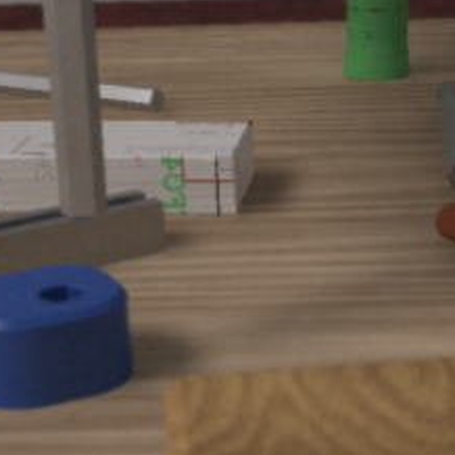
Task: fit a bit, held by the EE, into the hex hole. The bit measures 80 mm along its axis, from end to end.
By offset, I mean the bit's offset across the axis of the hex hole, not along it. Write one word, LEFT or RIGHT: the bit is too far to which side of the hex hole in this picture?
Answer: RIGHT

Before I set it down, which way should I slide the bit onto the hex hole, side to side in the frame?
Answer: Left

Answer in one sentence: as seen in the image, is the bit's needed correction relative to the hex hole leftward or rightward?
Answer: Its needed correction is leftward.
